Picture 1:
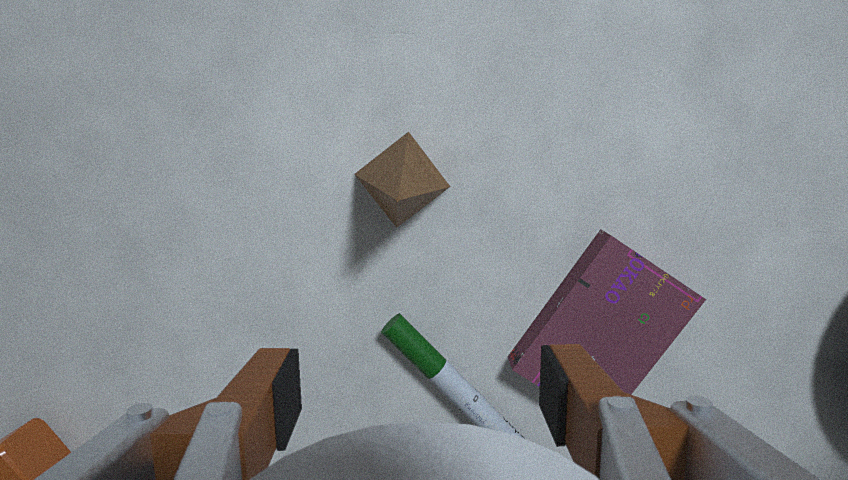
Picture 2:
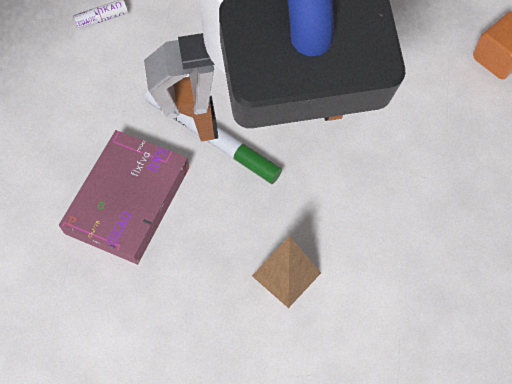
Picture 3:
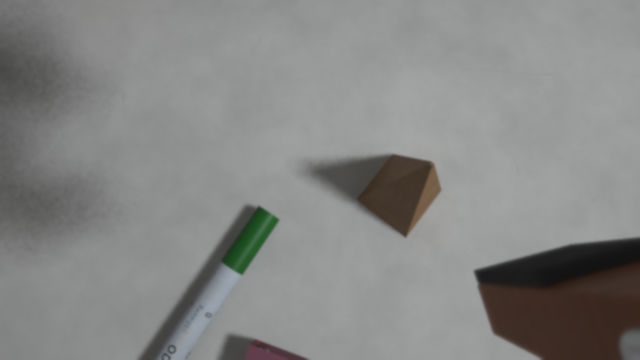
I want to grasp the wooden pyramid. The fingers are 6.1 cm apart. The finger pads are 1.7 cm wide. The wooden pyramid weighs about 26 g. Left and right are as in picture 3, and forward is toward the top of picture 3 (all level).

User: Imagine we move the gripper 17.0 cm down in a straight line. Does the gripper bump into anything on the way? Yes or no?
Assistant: No
